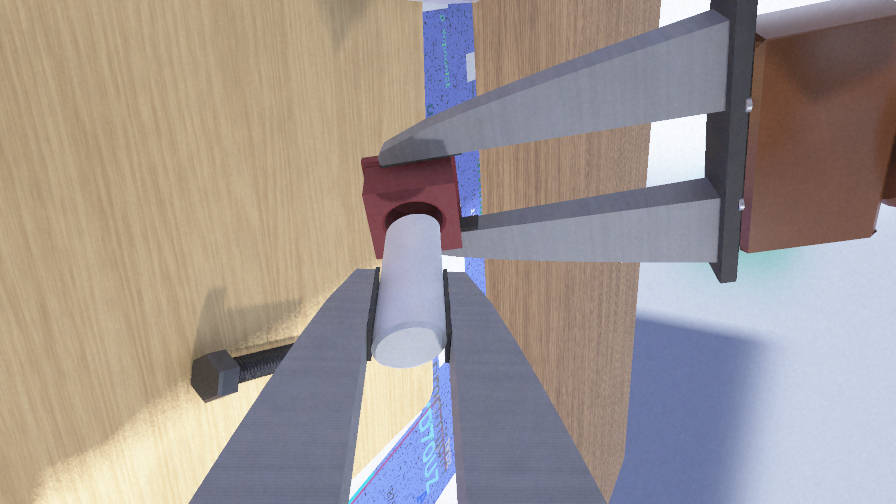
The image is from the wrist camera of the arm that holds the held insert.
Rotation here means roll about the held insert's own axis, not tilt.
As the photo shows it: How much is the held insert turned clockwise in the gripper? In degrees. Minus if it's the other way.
-22
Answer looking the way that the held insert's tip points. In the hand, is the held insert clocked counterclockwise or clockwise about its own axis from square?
Counterclockwise
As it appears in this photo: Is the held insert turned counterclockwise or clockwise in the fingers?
Counterclockwise
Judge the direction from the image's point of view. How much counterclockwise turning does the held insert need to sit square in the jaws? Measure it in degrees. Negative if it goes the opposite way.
-22
